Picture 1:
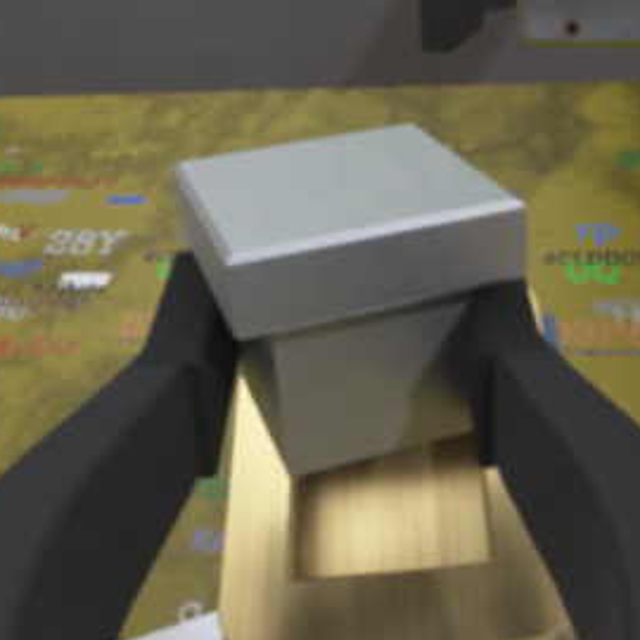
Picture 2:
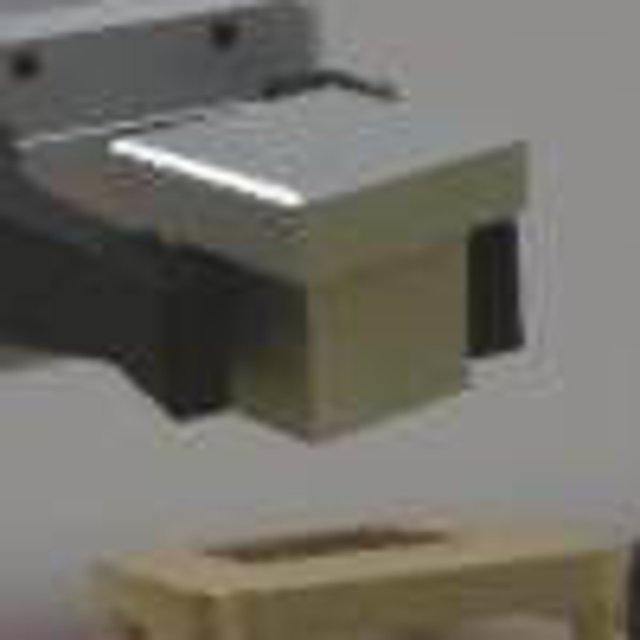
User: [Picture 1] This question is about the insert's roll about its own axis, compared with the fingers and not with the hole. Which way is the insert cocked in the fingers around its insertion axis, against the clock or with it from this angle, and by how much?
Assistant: Against the clock, 19.1°
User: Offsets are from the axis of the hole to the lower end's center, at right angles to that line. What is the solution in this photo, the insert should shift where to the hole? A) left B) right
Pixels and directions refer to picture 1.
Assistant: B
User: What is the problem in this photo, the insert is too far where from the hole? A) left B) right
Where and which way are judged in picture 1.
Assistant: A
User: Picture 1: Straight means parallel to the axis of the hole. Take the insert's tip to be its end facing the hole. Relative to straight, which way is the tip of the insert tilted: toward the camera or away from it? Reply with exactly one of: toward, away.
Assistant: toward
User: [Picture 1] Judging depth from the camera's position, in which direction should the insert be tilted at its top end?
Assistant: Toward the camera's position
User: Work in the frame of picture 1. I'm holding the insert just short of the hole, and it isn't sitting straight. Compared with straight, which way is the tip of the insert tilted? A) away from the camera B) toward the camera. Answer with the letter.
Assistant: B
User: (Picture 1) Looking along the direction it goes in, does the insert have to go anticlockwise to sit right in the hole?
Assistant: No
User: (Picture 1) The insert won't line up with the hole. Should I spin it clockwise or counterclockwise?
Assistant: Spin it 20.5° clockwise.
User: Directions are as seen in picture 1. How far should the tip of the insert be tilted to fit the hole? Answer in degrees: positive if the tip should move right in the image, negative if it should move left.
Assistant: +8.1°
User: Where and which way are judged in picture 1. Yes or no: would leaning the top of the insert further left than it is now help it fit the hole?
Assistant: yes
